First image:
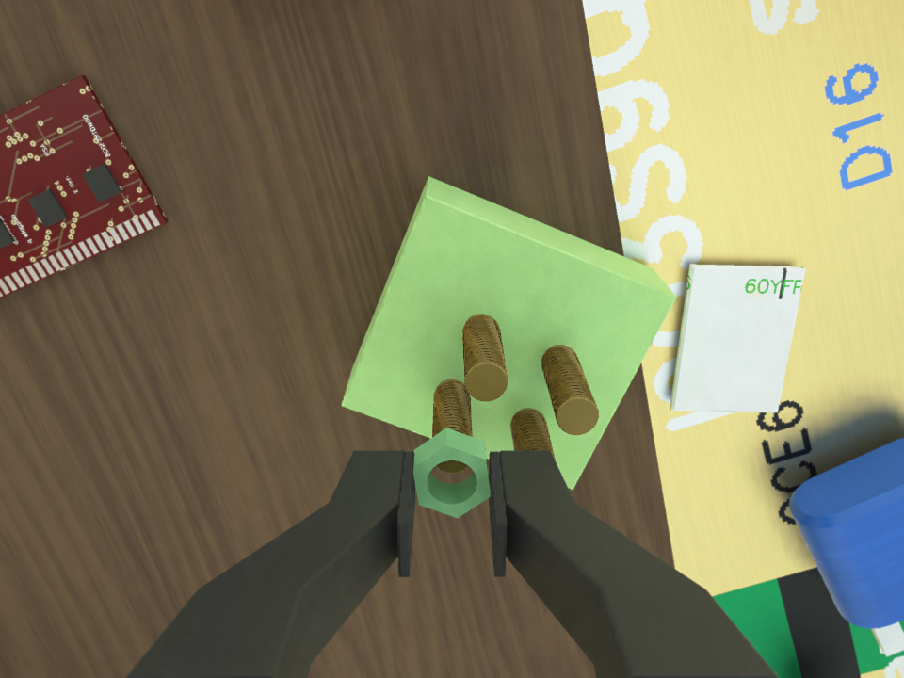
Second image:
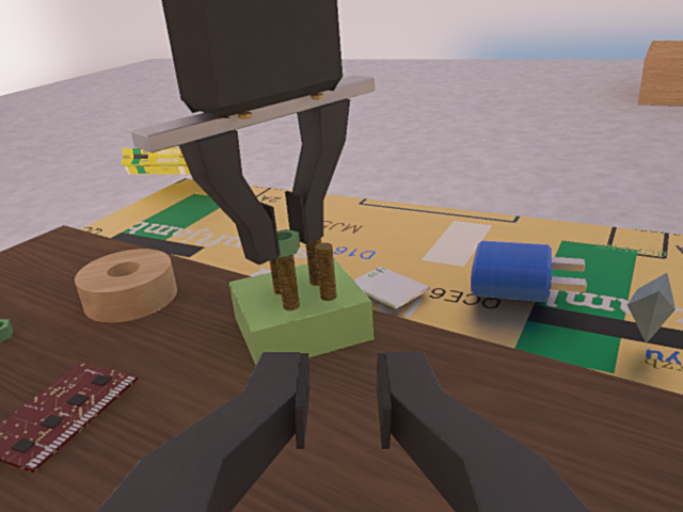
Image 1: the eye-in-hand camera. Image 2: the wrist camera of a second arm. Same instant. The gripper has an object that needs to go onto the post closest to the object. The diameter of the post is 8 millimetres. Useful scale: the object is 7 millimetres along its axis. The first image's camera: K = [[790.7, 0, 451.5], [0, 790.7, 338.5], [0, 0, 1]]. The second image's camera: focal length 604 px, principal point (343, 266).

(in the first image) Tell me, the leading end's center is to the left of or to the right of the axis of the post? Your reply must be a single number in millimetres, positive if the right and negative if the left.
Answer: -0.1

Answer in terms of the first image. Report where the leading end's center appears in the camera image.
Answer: (451, 462)

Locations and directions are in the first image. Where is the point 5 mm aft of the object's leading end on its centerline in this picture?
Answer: (452, 477)

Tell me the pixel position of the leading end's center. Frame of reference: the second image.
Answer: (284, 250)

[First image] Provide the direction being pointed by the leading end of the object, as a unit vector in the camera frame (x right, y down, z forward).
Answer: [0.00, -0.36, 0.93]

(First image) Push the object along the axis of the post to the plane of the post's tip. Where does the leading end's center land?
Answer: (451, 456)

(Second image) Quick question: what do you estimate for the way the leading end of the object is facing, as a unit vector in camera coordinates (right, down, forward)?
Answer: [0.07, 0.89, 0.46]

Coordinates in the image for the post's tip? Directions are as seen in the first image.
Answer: (452, 455)

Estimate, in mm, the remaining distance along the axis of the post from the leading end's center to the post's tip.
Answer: 2.3 mm

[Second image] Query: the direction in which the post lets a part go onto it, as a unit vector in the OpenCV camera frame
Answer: [0.07, 0.89, 0.46]

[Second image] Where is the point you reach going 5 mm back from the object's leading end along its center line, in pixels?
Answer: (282, 239)

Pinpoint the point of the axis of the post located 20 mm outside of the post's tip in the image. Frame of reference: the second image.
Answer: (278, 212)

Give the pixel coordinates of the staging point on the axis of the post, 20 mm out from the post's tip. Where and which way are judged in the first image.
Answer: (452, 517)

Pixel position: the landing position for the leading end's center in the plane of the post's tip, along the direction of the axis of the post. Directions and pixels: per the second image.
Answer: (284, 255)

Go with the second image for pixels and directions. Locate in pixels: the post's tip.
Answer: (284, 255)
